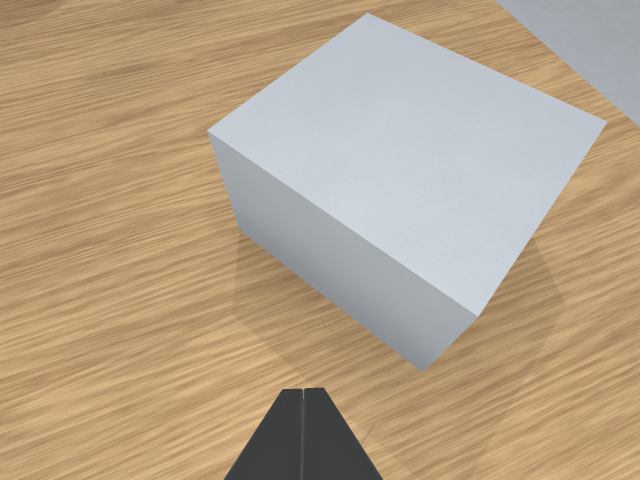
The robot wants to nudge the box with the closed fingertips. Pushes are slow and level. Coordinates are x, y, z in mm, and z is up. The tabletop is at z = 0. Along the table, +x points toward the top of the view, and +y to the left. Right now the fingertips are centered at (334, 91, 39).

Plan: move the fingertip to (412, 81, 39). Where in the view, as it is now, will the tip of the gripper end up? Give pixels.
(337, 165)

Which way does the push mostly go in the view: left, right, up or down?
up

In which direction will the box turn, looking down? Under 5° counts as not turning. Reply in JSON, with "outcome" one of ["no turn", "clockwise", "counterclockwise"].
{"outcome": "clockwise"}

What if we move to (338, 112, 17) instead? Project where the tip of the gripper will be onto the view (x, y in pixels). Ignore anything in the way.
(240, 397)

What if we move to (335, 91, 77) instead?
(296, 355)
